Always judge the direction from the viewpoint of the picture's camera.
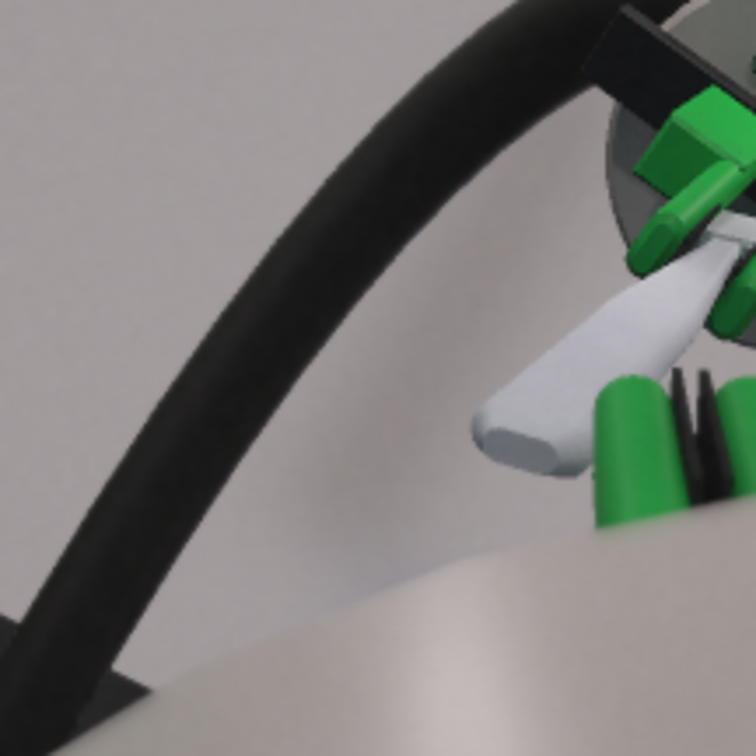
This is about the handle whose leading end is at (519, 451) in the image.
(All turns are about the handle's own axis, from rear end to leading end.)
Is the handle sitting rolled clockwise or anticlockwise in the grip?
Anticlockwise
